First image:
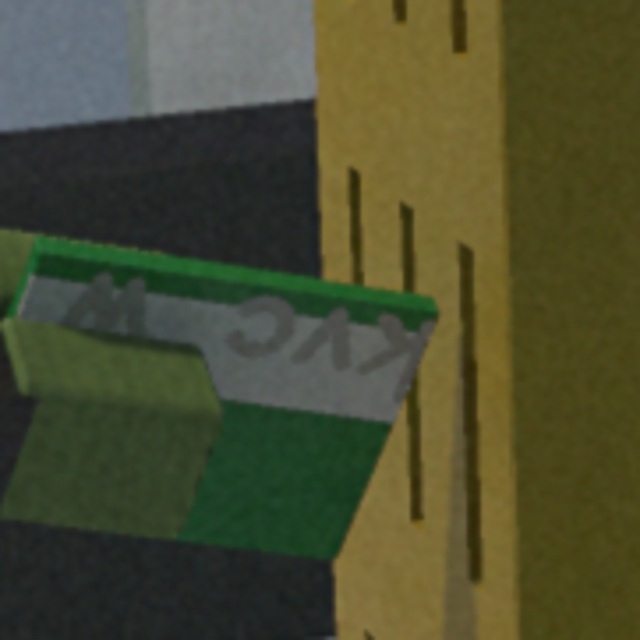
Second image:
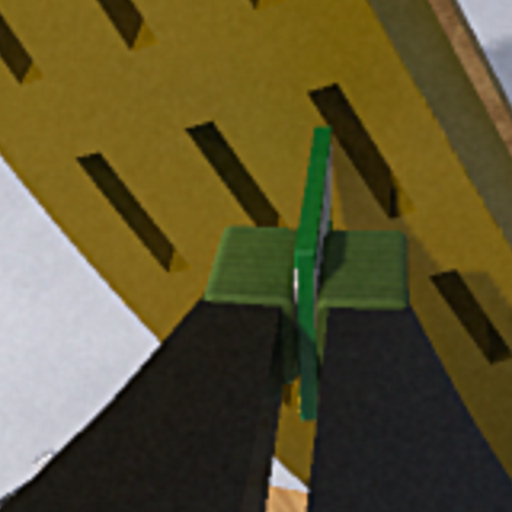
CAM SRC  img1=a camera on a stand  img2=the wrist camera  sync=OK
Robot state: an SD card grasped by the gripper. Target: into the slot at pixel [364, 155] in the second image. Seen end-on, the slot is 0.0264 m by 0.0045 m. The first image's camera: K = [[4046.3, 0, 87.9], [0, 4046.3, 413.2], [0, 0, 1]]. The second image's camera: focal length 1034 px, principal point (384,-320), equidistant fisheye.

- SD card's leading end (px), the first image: (386,431)
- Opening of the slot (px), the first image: (470,417)
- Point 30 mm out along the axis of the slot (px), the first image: (77,451)
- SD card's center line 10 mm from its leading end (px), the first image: (265,414)
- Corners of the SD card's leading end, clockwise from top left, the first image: (435,296), (442,312), (338,560), (332,543)
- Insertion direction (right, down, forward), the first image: [0.99, -0.09, 0.15]
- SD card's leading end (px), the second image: (324,203)
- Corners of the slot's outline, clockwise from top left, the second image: (306,92), (337,82), (418,211), (389,219)
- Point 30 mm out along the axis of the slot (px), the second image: (354,326)
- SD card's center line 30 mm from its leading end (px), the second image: (308,331)
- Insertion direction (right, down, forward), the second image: [0.02, -0.28, 0.96]
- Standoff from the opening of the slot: 5.0 mm
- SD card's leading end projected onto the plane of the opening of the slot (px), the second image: (326,178)
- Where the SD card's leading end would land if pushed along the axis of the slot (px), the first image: (449,425)
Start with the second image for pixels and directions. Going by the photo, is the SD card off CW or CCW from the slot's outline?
It's off 24.4° CW.
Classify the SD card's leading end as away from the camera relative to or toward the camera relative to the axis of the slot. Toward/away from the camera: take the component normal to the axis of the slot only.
Away
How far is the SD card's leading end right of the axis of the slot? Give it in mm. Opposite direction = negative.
-4.9
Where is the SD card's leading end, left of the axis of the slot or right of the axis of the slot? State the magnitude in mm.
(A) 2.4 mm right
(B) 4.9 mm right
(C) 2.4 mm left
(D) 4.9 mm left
D
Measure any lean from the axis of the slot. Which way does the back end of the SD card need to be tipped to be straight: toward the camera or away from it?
The back end needs to be tipped away from the camera.
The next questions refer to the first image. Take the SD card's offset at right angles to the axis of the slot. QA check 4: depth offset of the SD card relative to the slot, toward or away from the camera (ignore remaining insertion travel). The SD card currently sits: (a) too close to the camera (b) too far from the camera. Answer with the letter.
b
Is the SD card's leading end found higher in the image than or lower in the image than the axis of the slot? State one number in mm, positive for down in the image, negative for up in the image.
+0.5
